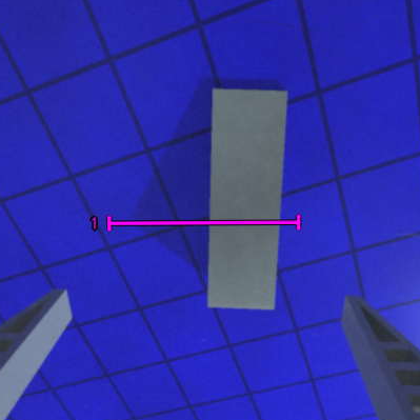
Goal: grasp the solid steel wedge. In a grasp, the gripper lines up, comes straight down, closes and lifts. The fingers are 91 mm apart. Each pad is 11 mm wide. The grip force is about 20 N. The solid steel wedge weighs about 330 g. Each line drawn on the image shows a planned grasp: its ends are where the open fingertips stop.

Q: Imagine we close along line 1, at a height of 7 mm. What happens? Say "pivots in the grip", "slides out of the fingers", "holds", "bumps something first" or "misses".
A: holds
